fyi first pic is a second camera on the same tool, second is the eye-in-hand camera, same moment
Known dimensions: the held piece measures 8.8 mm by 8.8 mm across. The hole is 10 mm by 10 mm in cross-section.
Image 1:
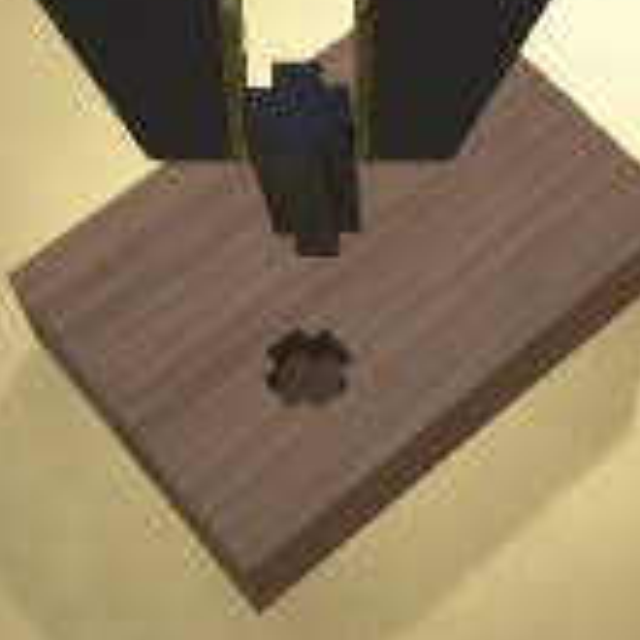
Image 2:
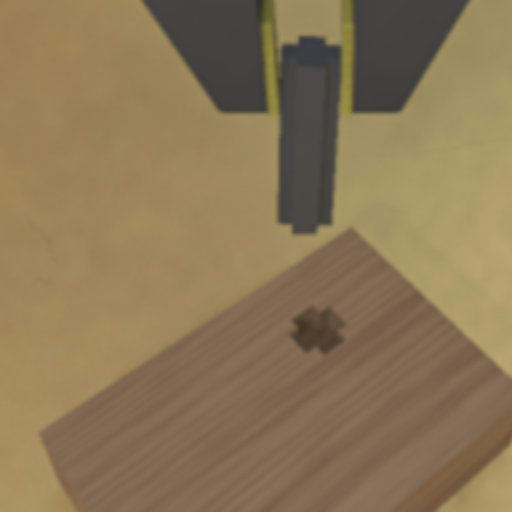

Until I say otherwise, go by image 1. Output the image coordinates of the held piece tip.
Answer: (318, 214)
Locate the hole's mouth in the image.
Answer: (308, 368)
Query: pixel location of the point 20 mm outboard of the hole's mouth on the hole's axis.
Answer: (301, 300)
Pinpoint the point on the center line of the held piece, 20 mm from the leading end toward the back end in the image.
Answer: (304, 151)
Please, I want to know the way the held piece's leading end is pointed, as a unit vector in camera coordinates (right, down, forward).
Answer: [0.05, 0.32, 0.95]
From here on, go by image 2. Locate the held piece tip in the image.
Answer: (304, 216)
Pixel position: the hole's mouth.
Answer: (318, 329)
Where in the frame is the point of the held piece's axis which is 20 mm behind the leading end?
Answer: (309, 114)
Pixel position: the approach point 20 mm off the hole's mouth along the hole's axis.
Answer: (319, 267)
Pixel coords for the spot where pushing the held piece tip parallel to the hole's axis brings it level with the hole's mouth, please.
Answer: (304, 339)
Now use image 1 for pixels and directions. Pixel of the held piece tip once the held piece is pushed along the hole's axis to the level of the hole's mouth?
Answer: (328, 351)
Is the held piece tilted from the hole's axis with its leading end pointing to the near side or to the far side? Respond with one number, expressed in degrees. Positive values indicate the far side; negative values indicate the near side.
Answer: 10.5
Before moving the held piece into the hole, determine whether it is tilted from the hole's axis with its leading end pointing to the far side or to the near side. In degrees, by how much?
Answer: far side, 10.5°
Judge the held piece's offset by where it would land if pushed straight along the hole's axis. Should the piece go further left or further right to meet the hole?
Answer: left
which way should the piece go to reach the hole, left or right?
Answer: left
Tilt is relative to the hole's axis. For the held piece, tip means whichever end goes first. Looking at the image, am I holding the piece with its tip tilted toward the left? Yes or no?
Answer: No
